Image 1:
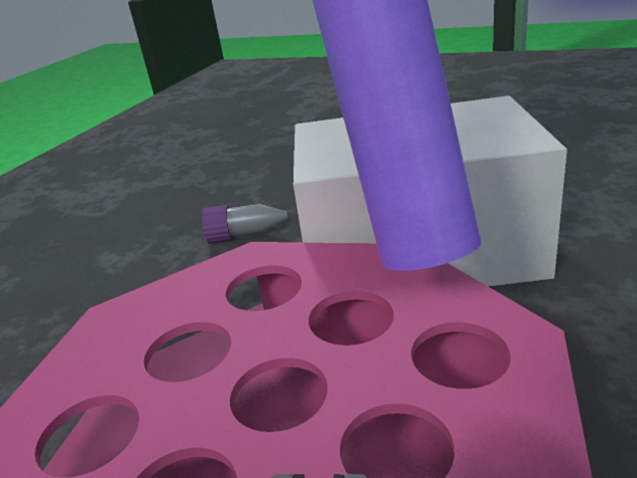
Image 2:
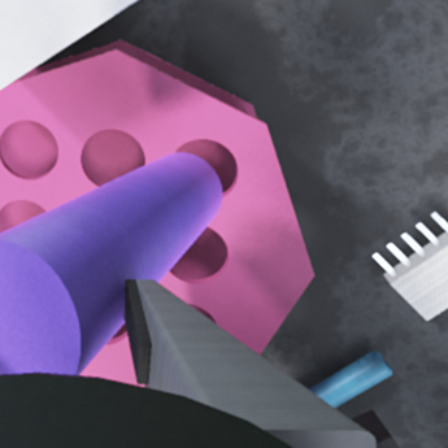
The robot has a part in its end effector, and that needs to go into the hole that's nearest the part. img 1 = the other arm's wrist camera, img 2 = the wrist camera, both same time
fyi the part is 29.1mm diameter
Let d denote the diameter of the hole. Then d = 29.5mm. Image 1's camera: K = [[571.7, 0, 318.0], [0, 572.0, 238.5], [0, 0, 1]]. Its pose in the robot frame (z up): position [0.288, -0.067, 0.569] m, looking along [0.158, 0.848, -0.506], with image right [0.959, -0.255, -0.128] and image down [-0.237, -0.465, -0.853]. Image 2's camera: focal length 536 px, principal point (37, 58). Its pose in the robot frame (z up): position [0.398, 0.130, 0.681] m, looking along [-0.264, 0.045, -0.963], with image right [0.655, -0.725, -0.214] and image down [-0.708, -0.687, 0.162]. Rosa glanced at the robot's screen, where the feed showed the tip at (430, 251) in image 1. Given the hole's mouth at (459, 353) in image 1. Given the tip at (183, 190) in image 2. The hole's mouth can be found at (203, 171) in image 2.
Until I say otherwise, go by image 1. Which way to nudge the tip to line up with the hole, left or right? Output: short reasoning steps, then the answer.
Tip at (430, 251), hole at (459, 353)
Gap along the axis ≈ 32.2 mm
Pushed straight in, it lands at (433, 336)
Its miss has a component of 26.0 px left
Scale that way ≈ 3.29 px/mm
Offset = 26.0 / 3.29 = 7.9 mm
=> right
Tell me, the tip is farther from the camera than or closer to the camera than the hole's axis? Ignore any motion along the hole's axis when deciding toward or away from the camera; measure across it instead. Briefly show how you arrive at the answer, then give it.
Image 1: tip at (430, 251), hole at (459, 353)
Image 2: tip at (183, 190), hole at (203, 171)
Let g be the gap along the axis, d the offset away from image 1's camera, and s the offset to the right in image 1
s ≈ -7.9 mm
In image 1 it looks 28.5 mm out along the axis: 0.74 g + 0.67 d + 0.02 s = 28.5
In image 2 it looks 5.9 mm out along the axis: 0.36 g - 0.92 d - 0.13 s = 5.9
Solving: g = 32.1 mm, d = 7.3 mm
=> farther
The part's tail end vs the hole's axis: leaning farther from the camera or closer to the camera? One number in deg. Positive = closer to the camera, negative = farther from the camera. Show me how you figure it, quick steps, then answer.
If it were straight, the part would be seen about 57° from end-on
It's seen about 74° from end-on
Its tail end leans 74 - 57 = 17° farther from the camera, so its tip points closer to the camera
=> -17
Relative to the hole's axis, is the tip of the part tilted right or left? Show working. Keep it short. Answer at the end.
Tip at (430, 251)
50 mm back along its center line: (388, 79)
If it were straight, that would be at (424, 80)
The difference has a component of 39.2 px left
At about 3.91 px/mm, that's 39.2 / 3.91 = 10.0 mm
Its tail end leans asin(10.0 / 50) = 12° that way, so its tip points right
=> right
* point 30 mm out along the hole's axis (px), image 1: (459, 272)
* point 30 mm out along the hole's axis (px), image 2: (209, 199)
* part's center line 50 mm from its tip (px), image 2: (142, 221)
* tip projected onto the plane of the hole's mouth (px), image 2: (179, 161)
